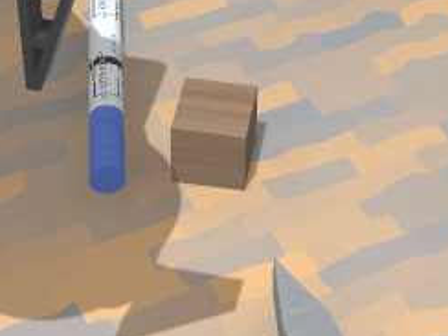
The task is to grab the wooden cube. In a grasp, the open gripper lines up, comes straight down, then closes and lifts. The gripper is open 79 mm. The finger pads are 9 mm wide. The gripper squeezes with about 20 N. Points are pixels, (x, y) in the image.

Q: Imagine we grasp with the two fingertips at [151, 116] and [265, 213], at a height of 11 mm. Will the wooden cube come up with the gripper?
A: No.
